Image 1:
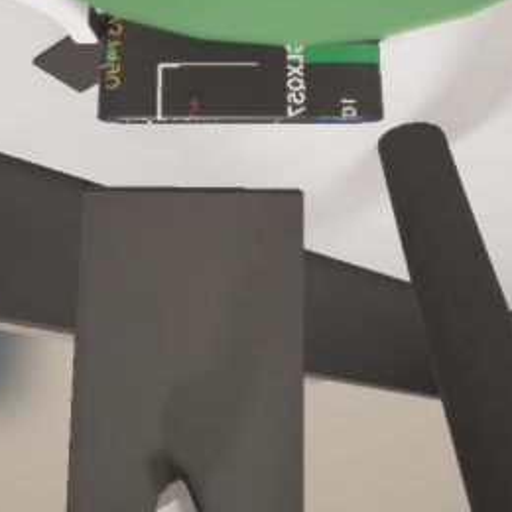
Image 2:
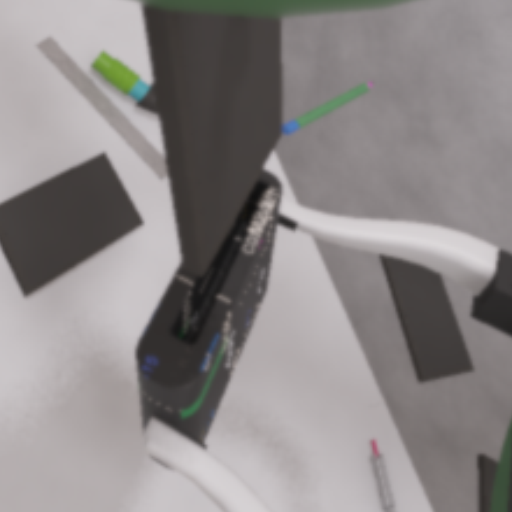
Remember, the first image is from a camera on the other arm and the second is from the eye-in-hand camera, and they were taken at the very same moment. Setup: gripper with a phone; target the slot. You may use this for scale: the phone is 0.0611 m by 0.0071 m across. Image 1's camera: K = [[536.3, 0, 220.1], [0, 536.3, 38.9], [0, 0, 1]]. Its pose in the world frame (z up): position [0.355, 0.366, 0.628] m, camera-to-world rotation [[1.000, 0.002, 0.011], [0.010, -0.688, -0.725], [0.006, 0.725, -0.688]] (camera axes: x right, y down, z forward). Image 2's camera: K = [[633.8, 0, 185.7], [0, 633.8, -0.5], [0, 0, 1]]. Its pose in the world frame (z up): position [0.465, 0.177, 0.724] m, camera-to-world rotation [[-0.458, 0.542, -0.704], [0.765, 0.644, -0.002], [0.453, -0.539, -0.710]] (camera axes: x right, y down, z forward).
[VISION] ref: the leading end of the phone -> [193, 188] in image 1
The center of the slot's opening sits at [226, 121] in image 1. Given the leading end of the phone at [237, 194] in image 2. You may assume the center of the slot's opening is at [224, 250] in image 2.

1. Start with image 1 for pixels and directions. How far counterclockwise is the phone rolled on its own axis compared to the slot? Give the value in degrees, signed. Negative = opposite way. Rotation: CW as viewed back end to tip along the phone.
-2

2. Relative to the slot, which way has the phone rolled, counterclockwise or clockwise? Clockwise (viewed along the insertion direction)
clockwise

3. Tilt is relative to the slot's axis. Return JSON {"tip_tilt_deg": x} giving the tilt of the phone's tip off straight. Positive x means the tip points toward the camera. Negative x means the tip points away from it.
{"tip_tilt_deg": 7}

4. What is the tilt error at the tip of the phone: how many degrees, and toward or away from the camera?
7° toward the camera

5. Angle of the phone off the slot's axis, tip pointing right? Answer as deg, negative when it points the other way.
1

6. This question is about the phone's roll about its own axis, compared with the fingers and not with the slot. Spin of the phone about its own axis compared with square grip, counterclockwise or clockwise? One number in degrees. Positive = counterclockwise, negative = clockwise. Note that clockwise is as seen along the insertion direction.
-29
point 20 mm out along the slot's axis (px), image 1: [226, 194]
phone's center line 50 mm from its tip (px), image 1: [189, 379]
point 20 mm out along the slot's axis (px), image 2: [226, 214]
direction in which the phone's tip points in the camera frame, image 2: [0.09, 0.83, 0.55]
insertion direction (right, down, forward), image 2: [0.00, 0.79, 0.61]
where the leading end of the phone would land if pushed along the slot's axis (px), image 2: [234, 227]
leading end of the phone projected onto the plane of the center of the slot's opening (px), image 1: [194, 121]
